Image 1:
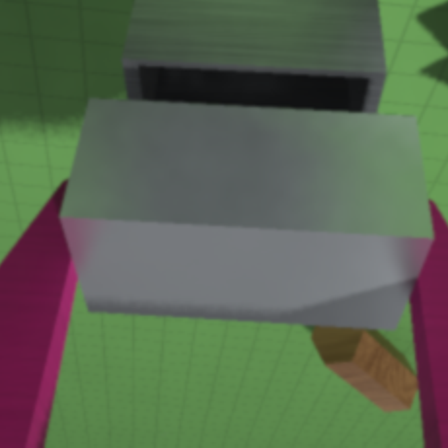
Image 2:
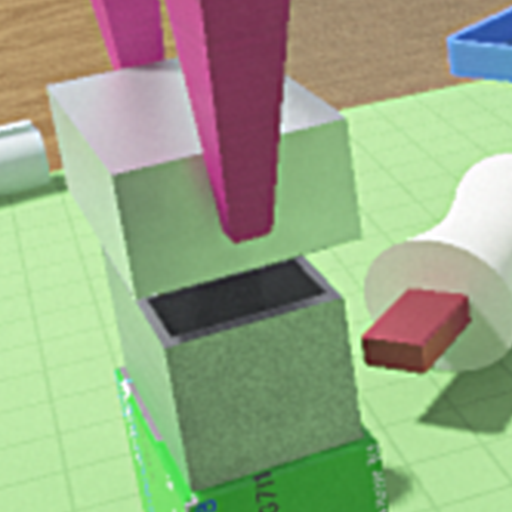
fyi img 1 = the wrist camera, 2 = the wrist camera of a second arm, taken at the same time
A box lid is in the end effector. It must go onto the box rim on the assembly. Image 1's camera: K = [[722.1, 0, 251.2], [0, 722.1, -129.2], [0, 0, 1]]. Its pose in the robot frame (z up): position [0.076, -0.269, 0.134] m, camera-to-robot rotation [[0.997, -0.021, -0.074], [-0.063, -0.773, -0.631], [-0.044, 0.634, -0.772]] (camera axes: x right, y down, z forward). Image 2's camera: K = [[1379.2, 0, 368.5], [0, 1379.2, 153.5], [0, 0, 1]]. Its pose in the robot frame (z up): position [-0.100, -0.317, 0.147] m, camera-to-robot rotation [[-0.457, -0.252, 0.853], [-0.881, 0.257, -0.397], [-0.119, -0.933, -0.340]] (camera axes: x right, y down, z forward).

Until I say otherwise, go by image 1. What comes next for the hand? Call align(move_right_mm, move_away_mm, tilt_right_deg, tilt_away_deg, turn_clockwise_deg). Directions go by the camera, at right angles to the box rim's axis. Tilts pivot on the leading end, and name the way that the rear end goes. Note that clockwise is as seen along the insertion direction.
align(0.0, 0.0, 0, 0, 0)
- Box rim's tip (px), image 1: (251, 111)
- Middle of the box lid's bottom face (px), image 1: (249, 161)
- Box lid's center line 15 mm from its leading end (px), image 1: (243, 269)
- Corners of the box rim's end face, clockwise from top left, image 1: (121, 58), (387, 72), (365, 158), (134, 145)
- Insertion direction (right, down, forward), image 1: [0.04, -0.63, 0.77]
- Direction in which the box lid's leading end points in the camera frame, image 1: [0.04, -0.63, 0.77]
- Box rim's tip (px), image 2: (213, 268)
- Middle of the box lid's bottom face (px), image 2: (204, 213)
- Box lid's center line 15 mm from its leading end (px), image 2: (186, 108)
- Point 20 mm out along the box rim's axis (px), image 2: (189, 131)
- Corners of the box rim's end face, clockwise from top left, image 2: (100, 243), (253, 204), (344, 296), (164, 348)
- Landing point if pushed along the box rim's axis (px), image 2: (213, 268)
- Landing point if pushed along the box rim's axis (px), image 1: (251, 111)
